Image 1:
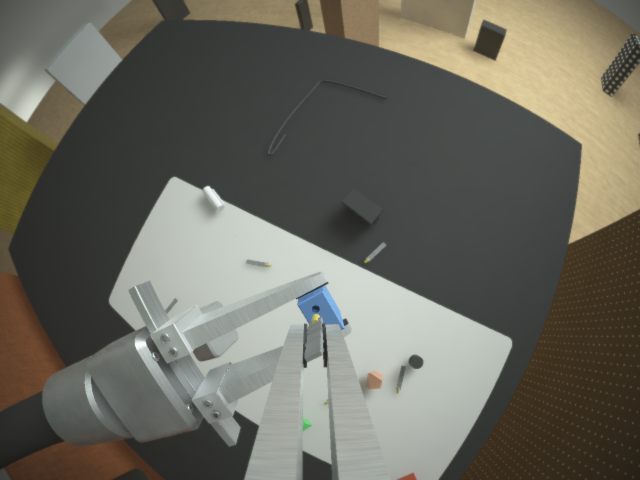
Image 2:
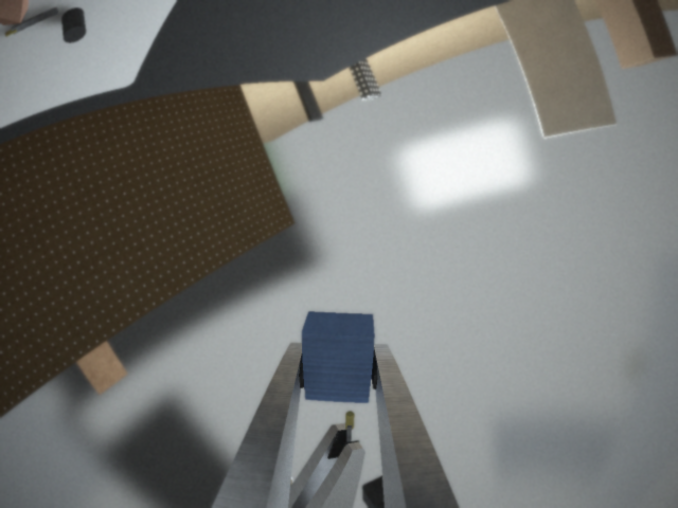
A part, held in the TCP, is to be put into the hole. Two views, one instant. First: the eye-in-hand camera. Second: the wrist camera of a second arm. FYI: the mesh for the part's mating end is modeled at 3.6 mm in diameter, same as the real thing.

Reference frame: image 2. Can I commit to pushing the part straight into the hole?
Yes. It's lined up and straight, so slide it straight in.
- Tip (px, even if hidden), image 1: (316, 317)
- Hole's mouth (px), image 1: (315, 309)
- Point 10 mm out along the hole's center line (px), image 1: (315, 316)
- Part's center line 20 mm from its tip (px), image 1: (314, 335)
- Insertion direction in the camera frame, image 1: [-0.03, -0.07, 1.00]
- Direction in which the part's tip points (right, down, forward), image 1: [0.00, -0.07, 1.00]
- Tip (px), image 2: (350, 413)
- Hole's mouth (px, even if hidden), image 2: (351, 391)
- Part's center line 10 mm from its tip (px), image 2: (349, 430)
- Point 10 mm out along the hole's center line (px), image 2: (350, 409)
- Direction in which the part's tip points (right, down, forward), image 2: [0.00, -0.96, -0.27]
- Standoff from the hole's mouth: 12 mm
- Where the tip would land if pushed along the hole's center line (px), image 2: (351, 391)
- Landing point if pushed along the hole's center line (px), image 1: (315, 309)
